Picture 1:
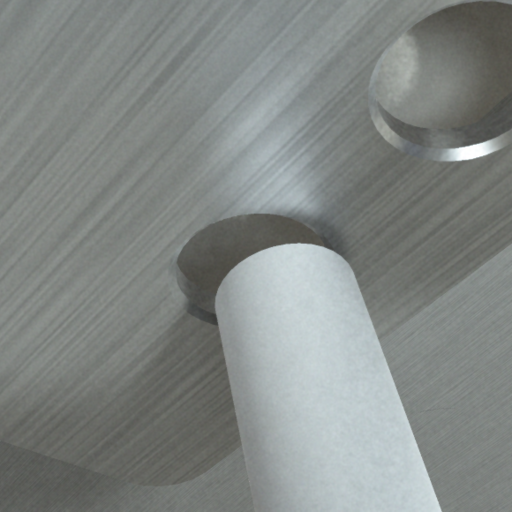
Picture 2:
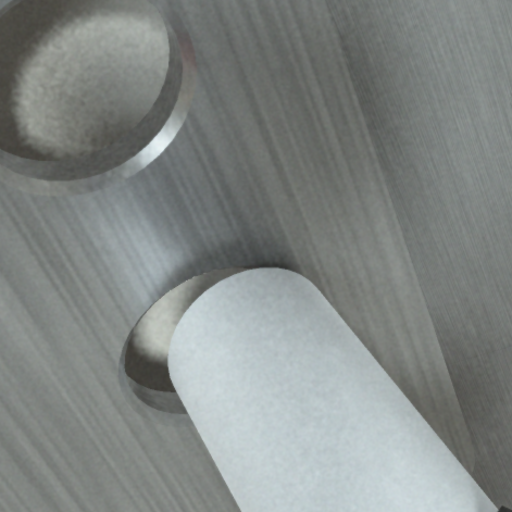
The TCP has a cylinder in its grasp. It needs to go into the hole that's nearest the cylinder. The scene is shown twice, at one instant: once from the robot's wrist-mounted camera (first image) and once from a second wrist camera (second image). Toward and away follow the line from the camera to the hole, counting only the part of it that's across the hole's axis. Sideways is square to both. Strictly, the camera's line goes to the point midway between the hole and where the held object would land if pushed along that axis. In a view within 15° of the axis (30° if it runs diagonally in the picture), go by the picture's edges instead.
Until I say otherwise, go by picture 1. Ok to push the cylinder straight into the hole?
No. Swing the cylinder's back end 5 degrees left and 3 degrees farther from the camera, pivoting on its tip. Move the cylinder 6.1 mm left and 1.7 mm closer to the camera. Then guide it straight in.
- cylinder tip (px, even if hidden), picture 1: [284, 290]
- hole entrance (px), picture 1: [252, 274]
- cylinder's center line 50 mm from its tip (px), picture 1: [342, 497]
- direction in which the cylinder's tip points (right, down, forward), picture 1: [-0.16, -0.62, 0.77]
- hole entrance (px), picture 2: [215, 349]
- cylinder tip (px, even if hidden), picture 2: [246, 336]
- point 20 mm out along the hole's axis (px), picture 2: [259, 426]
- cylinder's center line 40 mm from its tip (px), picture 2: [346, 486]
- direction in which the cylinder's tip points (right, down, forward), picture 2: [-0.39, -0.40, 0.83]
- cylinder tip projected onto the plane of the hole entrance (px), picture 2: [237, 322]
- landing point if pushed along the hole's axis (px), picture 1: [281, 276]
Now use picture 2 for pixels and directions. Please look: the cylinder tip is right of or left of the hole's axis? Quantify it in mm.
right, 5.6 mm
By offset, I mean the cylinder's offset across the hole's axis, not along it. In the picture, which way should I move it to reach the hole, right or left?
left
